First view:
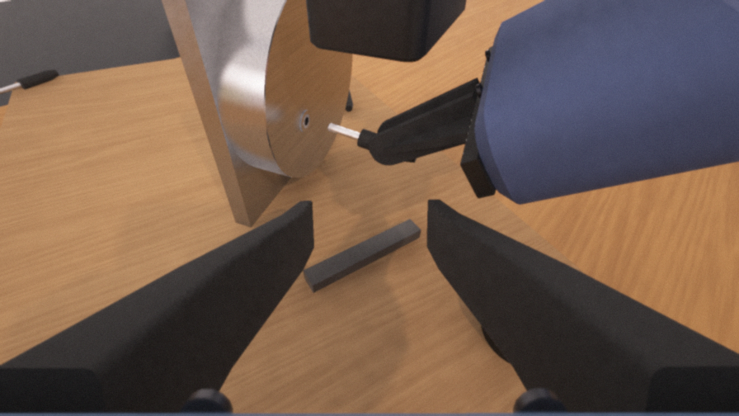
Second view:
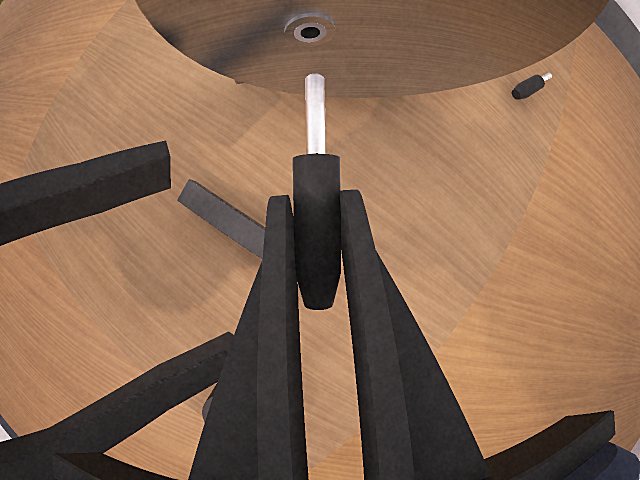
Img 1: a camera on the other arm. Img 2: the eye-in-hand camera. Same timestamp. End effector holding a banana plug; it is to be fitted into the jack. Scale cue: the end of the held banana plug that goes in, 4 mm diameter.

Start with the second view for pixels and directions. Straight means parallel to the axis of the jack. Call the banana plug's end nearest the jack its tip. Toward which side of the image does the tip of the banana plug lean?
Right
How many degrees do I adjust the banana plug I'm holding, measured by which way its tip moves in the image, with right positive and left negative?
-3.8°
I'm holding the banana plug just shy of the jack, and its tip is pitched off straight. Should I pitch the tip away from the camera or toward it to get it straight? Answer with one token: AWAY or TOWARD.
AWAY
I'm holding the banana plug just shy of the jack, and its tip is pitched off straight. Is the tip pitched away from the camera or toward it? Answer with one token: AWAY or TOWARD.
TOWARD
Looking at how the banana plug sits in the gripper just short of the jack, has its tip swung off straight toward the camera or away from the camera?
Its tip has swung 3.9° toward the camera.
